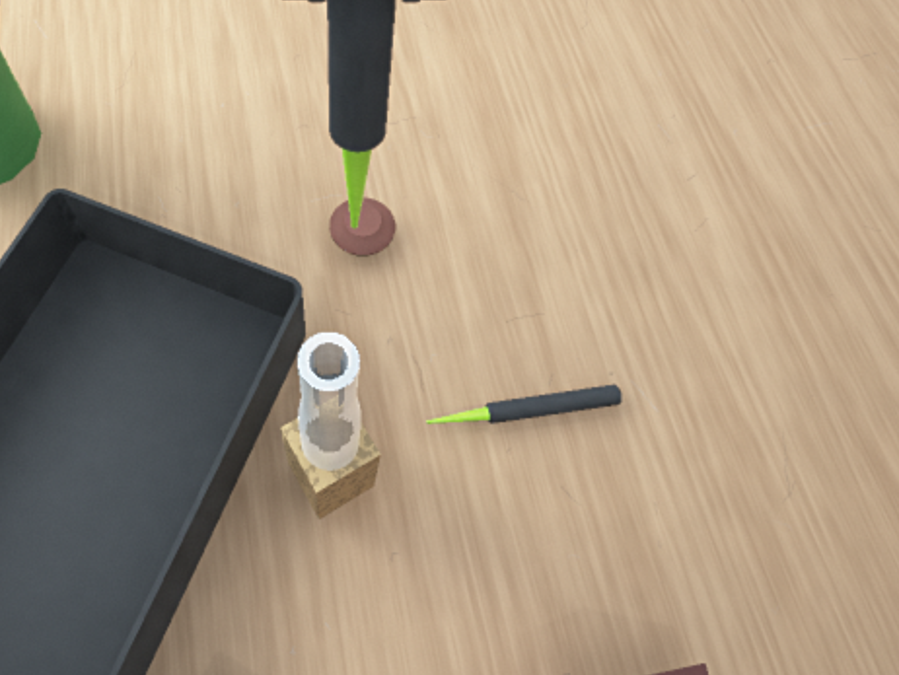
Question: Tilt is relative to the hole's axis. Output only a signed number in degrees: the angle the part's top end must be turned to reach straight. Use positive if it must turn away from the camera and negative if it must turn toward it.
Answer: -4

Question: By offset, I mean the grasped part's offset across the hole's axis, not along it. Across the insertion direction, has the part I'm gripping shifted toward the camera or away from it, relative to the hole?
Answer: It has shifted toward the camera.

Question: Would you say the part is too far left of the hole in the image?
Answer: No

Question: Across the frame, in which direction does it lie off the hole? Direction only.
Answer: right
